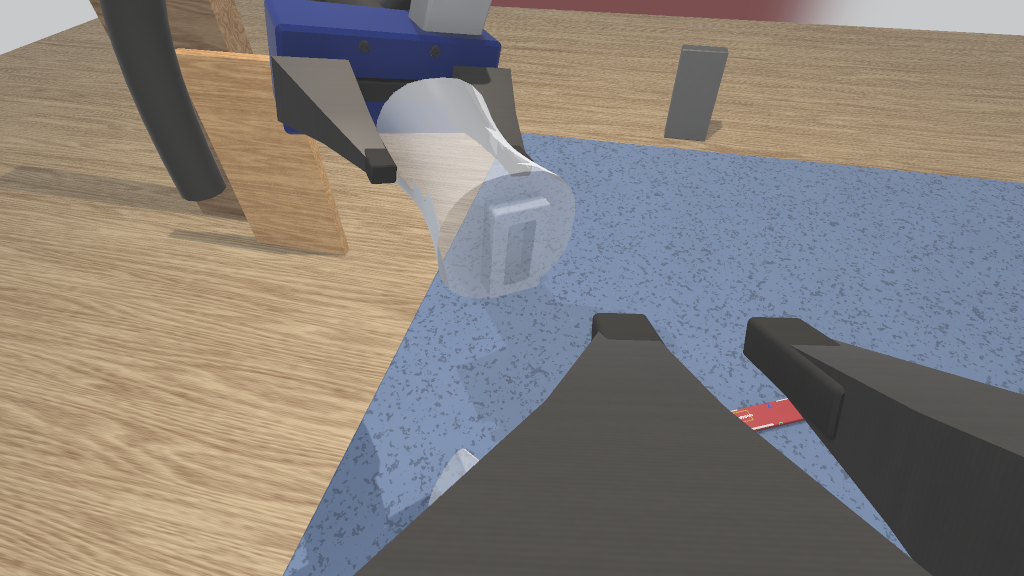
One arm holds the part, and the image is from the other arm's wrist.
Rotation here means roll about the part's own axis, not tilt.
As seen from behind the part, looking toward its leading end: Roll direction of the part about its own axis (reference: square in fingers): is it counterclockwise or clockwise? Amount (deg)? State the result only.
7° clockwise
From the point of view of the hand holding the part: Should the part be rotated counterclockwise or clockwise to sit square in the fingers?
counterclockwise
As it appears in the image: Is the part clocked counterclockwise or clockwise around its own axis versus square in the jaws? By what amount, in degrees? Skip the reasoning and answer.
7° counterclockwise
